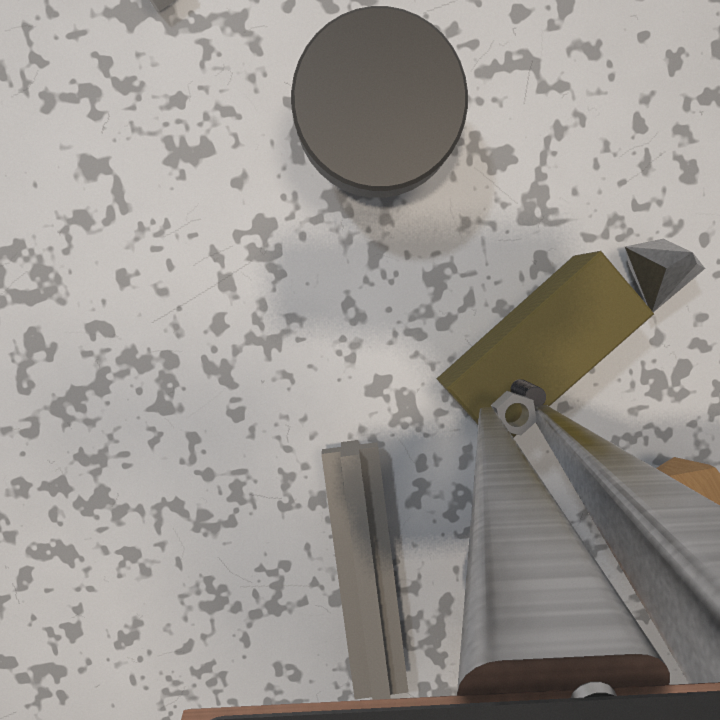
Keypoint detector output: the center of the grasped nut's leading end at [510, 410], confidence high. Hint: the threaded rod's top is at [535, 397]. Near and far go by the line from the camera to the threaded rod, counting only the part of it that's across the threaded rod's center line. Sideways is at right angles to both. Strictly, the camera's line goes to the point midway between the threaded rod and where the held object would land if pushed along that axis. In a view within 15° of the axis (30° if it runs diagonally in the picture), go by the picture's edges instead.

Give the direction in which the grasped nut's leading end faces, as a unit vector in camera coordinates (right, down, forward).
[-0.08, -0.11, 0.99]

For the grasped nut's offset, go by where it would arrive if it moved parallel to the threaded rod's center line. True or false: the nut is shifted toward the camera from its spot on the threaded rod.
True

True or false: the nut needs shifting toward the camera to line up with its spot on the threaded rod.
False

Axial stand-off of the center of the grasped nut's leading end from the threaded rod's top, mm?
1.4 mm

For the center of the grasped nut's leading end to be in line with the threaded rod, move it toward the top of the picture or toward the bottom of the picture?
up

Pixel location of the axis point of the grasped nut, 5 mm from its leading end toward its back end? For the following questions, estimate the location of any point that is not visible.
[516, 414]

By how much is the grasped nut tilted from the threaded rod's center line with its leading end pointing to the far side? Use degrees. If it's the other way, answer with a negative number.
-3

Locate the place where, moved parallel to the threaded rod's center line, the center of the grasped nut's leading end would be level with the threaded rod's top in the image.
[508, 409]
